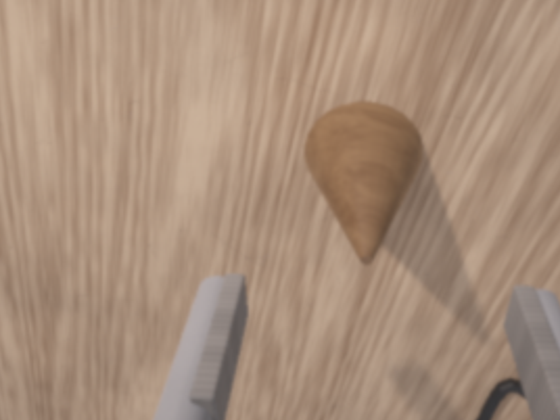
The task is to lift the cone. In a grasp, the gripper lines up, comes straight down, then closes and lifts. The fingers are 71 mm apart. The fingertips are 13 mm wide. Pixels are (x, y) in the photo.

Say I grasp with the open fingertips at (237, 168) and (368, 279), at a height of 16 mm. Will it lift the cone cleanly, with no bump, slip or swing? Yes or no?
No
